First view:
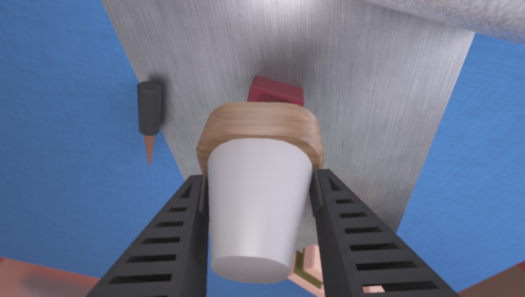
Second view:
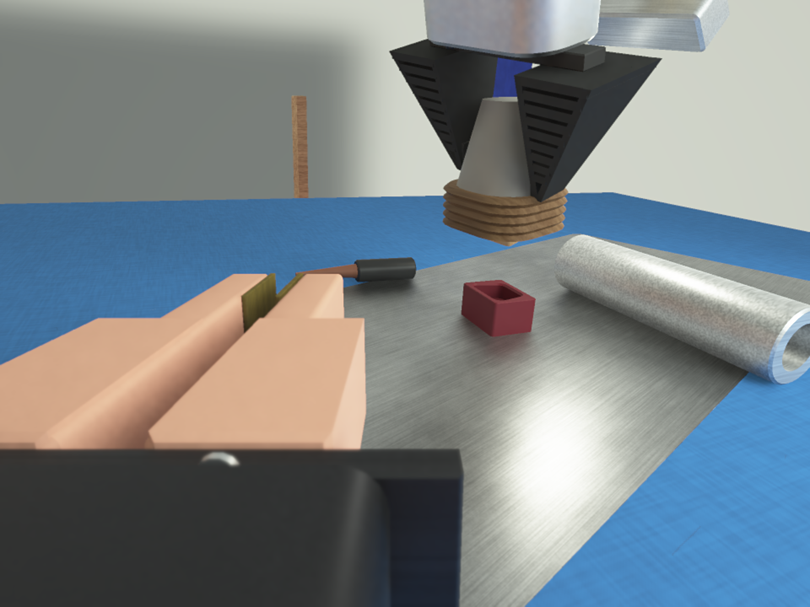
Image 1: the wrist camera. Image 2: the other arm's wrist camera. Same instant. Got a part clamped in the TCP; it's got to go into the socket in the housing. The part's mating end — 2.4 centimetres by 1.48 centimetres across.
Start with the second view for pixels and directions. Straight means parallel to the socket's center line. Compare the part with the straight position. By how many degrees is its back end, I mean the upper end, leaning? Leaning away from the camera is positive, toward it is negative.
-6°
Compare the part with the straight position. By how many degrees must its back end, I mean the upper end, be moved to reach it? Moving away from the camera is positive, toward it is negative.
+6°
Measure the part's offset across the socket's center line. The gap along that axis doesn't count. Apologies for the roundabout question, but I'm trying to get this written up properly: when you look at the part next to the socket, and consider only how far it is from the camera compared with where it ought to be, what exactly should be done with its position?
Move it closer to the camera
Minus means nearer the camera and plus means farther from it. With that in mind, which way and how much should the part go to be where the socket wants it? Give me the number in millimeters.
-1.8 mm
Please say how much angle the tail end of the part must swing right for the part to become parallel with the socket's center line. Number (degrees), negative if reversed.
2
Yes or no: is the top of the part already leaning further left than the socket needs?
yes
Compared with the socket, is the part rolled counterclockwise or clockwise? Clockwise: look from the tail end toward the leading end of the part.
counterclockwise
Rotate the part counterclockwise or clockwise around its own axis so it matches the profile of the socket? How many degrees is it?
clockwise, 15°
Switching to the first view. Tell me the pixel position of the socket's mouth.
[272, 111]
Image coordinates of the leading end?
[263, 135]
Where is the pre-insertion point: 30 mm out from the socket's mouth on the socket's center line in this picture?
[267, 138]
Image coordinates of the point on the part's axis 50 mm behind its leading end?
[255, 221]
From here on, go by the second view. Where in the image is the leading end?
[500, 238]
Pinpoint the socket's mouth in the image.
[498, 290]
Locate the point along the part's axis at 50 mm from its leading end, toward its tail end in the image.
[508, 138]
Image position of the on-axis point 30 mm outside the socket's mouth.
[504, 235]
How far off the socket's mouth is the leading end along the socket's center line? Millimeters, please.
27.9 mm
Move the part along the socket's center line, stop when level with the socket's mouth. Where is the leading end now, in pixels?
[495, 289]
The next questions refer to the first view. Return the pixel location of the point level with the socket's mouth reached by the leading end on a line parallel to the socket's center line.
[268, 110]
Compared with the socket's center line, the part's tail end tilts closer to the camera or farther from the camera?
farther
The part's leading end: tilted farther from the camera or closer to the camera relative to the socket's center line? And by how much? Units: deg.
closer, 6°
